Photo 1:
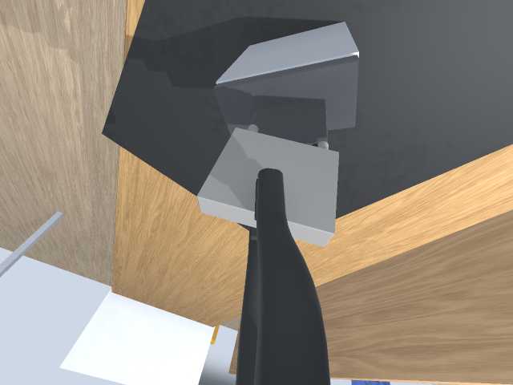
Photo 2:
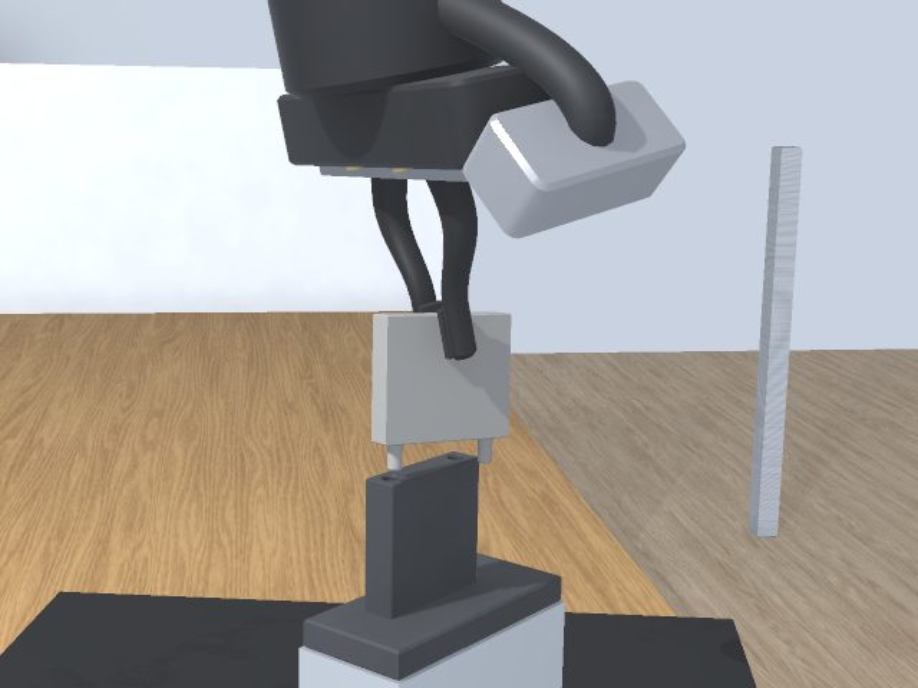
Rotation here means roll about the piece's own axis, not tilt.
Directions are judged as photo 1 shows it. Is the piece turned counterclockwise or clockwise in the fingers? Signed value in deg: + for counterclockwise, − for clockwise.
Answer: 2.9

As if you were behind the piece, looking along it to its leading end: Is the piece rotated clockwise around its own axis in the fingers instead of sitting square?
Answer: no

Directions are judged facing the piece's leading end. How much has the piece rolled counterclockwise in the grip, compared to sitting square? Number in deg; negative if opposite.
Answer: -2.9
